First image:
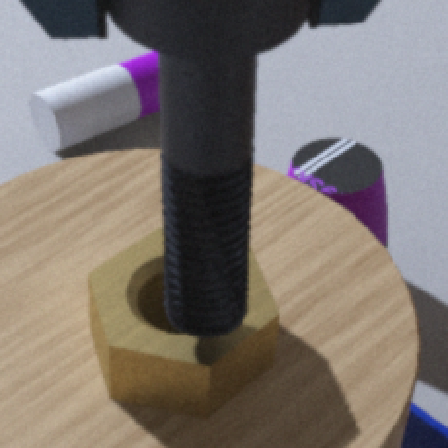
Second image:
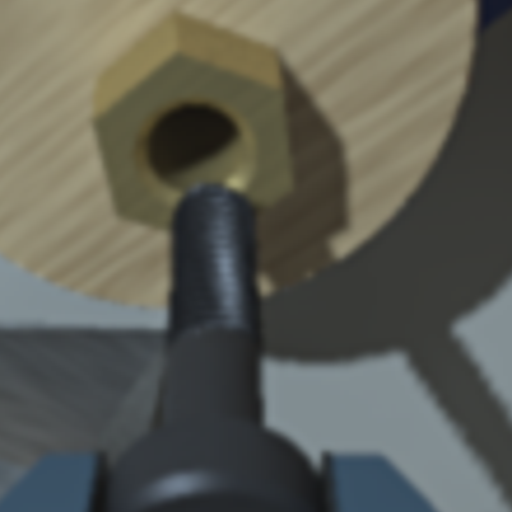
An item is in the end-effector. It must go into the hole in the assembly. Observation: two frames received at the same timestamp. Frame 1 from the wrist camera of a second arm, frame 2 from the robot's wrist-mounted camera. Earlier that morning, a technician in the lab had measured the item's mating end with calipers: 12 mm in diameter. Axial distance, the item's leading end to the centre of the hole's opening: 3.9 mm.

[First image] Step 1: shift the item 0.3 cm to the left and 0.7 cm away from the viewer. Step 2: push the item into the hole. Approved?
Not yet. Tilt the item's rear end 2° to the right, pivoting on its leading end. Then make that move, and slide it straight in.
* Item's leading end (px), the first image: (206, 309)
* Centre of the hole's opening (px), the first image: (183, 293)
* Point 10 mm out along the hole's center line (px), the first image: (185, 243)
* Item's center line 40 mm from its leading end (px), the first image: (207, 80)
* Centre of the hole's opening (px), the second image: (195, 156)
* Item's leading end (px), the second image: (214, 218)
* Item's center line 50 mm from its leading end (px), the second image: (214, 487)
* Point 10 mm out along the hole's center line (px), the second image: (197, 197)
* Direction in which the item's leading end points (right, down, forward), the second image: [0.00, -0.75, 0.66]
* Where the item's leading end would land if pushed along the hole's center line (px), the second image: (213, 202)
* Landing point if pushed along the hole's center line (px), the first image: (205, 327)
